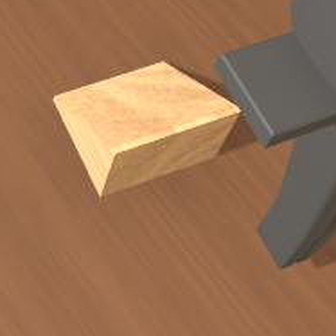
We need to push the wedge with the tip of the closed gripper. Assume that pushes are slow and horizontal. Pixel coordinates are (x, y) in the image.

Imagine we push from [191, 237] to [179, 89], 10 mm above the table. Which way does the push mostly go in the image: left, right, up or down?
up

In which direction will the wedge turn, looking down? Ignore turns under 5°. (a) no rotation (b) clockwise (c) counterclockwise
c
